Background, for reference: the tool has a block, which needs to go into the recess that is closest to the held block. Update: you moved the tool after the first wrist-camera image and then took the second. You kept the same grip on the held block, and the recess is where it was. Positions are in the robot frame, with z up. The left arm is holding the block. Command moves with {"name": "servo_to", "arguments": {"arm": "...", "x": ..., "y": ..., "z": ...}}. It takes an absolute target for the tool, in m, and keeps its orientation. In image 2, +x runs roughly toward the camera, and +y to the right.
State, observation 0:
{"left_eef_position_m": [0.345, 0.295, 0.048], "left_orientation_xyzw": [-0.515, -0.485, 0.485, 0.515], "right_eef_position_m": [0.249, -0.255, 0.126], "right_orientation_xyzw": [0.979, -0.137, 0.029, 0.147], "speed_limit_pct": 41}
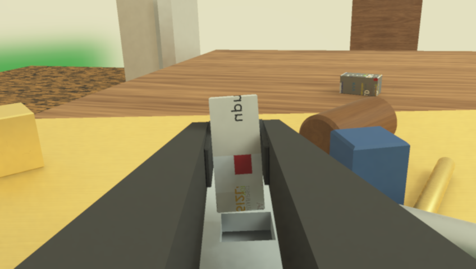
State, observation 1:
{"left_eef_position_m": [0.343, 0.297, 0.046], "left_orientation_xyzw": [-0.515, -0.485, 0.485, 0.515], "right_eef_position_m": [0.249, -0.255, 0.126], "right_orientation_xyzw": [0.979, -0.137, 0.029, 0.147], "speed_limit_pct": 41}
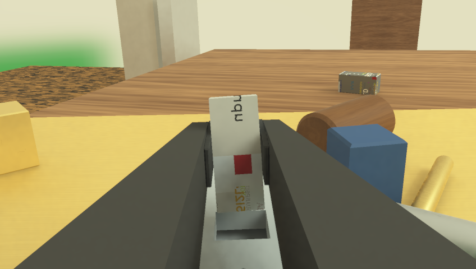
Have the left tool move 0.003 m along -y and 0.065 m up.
{"name": "servo_to", "arguments": {"arm": "left", "x": 0.343, "y": 0.294, "z": 0.111}}
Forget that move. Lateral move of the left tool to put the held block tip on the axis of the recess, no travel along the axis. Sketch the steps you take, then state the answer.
Now at [0.343, 0.297, 0.046]
Move by [-0.003, 0.000, 0.000]
x: 0.343 - 0.003 = 0.340
y: 0.297 + 0.000 = 0.297
z: 0.046 + 0.000 = 0.046
Answer: {"name": "servo_to", "arguments": {"arm": "left", "x": 0.340, "y": 0.297, "z": 0.046}}
